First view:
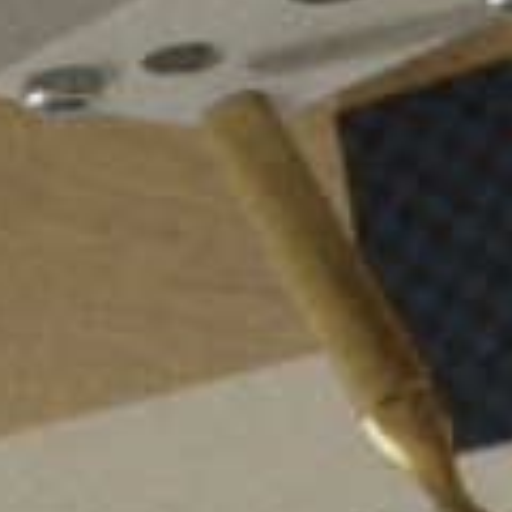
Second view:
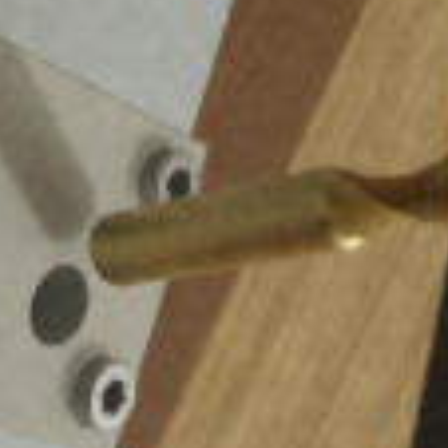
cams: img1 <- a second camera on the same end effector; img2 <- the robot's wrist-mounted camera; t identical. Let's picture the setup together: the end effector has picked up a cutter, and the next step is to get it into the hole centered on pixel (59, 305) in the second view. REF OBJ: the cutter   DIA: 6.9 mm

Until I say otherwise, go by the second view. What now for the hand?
Swing the cutter's rear end 14° down in the image and 15° farther from the camera, pivoting on its leading end. Shift the cutter 5.9 mm down in the image and 2.2 mm closer to the camera. Then push it straight in.
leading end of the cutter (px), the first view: (230, 106)
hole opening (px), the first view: (185, 59)
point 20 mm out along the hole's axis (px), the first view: (220, 287)
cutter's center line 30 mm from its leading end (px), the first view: (396, 401)
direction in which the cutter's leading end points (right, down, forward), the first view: [-0.49, -0.86, 0.11]
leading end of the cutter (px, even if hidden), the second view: (115, 250)
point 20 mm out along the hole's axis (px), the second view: (237, 345)
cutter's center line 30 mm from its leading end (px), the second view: (347, 205)
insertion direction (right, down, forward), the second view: [-0.87, -0.12, 0.47]
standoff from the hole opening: 2.9 mm
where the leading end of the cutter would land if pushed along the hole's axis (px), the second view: (91, 245)
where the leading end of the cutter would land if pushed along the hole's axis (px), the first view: (225, 74)
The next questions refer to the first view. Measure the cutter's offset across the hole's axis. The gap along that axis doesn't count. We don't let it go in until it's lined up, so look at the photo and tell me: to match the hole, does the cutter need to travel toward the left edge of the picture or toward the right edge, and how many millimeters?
Toward the left edge, 3.2 mm
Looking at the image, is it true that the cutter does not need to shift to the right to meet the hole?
Yes
